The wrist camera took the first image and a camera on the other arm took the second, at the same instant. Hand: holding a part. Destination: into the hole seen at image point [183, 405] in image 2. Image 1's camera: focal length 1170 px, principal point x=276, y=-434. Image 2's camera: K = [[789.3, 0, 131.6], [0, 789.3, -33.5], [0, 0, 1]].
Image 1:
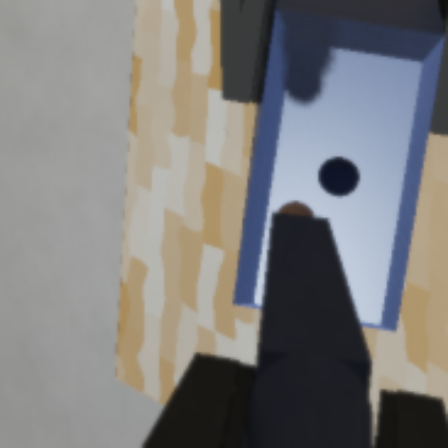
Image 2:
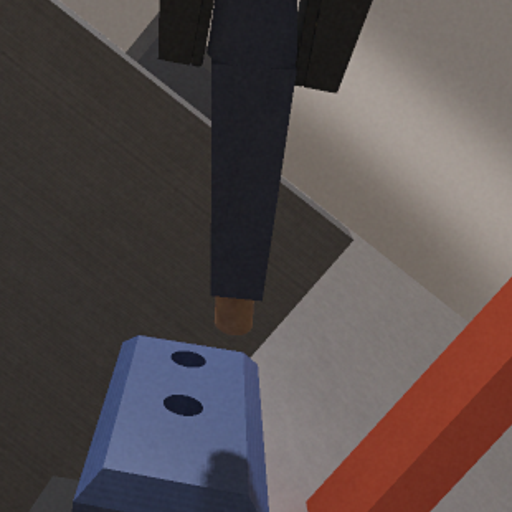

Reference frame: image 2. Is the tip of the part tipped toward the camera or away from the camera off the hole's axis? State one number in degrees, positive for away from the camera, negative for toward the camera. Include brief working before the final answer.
If it were straight, the part would be seen about 68° from end-on
It's seen about 58° from end-on
Its rear end leans 68 - 58 = 10° toward the camera, so its tip points away from the camera
Answer: 10

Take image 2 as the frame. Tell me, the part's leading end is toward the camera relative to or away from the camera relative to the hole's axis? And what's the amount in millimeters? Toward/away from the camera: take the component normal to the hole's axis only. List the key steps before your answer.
Image 2: tip at x=233, y=324, hole at x=183, y=405
Image 1: tip at x=295, y=222, hole at x=338, y=176
Let g be the gap along the axis, d the offset away from image 2's camera, and s the offset to the right in image 2
s ≈ 4.9 mm
In image 2 it looks 9.2 mm out along the axis: 0.89 g + 0.45 d - 0.01 s = 9.2
In image 1 it looks 4.3 mm out along the axis: 0.54 g + 0.83 d - 0.15 s = 4.3
Solving: g = 10.9 mm, d = -1.0 mm
Answer: toward, 1.0 mm

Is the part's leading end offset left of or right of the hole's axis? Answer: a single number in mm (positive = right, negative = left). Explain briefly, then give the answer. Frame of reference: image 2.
Tip at x=233, y=324, hole at x=183, y=405
Gap along the axis ≈ 10.8 mm
Pushed straight in, it lands at x=223, y=416
Its miss has a component of 41.5 px right
Scale that way ≈ 8.53 px/mm
Offset = 41.5 / 8.53 = 4.9 mm
Answer: 4.9

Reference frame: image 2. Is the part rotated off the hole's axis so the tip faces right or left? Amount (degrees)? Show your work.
Tip at x=233, y=324
30 mm back along its center line: x=250, y=79
If it were straight, that would be at x=259, y=71
The difference has a component of 9.2 px left
At about 8.74 px/mm, that's 9.2 / 8.74 = 1.1 mm
Its rear end leans asin(1.1 / 30) = 2° that way, so its tip points right
Answer: right, 2°

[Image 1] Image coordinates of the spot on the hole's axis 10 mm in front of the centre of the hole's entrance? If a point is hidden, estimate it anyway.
x=339, y=233

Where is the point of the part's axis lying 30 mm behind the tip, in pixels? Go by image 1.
x=307, y=398

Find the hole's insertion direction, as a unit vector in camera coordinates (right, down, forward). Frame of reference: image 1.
[0.05, -0.09, 1.00]

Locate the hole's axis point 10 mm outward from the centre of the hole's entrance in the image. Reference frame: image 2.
x=191, y=321

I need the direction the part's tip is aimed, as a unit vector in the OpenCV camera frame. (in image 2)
[-0.05, 0.99, 0.15]

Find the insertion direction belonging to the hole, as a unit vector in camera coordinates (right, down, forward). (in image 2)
[-0.11, 0.99, -0.03]

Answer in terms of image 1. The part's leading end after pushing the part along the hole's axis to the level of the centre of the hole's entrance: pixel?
x=298, y=161

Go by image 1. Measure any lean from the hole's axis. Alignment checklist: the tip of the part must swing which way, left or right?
right
